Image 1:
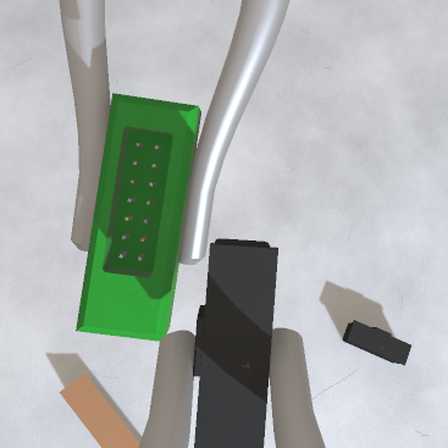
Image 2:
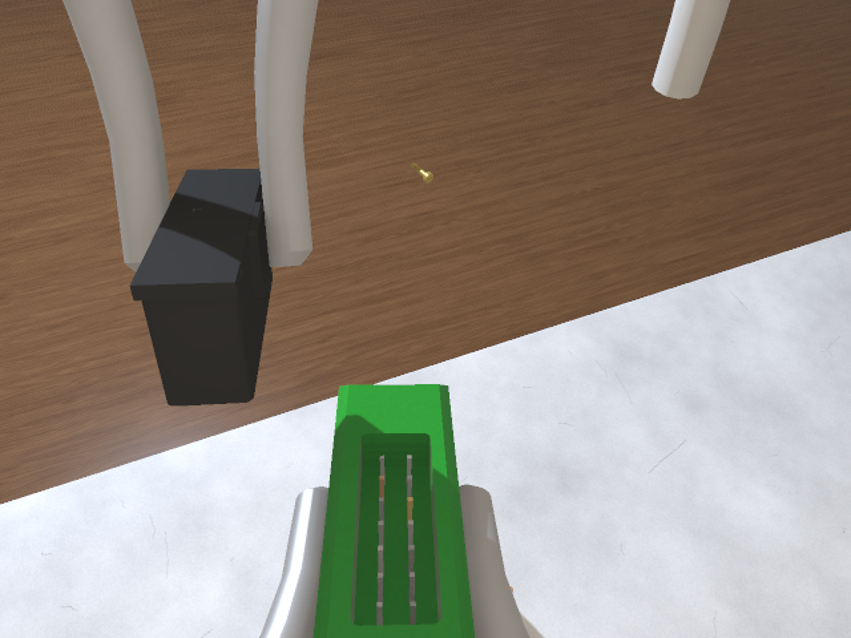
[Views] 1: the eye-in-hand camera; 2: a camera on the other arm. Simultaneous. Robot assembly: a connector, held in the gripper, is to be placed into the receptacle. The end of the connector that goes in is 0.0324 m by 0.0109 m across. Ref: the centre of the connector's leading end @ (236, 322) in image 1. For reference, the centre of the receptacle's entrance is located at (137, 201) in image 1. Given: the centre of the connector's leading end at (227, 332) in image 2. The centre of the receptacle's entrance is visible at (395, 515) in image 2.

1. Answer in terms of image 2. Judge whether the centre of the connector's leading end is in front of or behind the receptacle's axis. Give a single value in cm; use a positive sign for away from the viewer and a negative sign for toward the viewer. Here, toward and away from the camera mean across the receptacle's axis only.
+2.35
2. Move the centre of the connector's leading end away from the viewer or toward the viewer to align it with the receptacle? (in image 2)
toward
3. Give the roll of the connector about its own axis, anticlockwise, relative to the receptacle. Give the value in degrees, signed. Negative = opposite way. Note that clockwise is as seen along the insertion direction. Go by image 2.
+4
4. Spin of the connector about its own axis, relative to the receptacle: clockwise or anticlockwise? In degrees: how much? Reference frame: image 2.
anticlockwise, 4 degrees
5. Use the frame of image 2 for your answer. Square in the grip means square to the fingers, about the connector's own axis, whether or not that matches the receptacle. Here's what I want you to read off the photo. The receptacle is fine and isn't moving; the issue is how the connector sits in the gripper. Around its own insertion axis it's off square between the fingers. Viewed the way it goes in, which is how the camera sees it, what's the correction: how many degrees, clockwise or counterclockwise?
5 degrees counterclockwise
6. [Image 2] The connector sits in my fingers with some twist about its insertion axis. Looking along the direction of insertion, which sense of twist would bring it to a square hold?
Counterclockwise
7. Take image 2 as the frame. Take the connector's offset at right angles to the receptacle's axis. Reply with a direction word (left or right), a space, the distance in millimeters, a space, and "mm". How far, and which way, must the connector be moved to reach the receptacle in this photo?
right 21.2 mm
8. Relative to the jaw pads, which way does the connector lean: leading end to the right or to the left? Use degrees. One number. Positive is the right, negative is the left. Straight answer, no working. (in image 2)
0
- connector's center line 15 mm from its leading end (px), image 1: (236, 343)
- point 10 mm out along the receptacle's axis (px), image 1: (130, 203)
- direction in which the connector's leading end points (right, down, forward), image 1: [-0.07, 0.03, 1.00]
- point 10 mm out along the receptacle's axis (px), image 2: (395, 464)
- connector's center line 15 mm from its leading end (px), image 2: (211, 242)
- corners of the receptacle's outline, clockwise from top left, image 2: (360, 433), (430, 433), (442, 623), (349, 626)
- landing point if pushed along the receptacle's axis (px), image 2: (242, 420)
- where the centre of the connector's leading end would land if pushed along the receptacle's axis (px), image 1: (235, 304)
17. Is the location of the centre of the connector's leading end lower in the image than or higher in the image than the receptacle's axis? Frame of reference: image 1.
lower
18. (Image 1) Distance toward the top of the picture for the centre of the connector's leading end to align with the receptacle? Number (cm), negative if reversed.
+2.29
